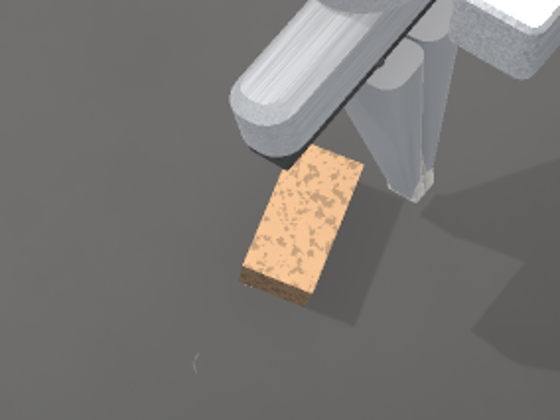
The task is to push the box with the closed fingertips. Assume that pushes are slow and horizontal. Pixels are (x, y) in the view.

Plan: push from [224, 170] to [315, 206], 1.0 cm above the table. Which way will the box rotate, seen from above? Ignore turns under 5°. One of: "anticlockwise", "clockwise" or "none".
clockwise
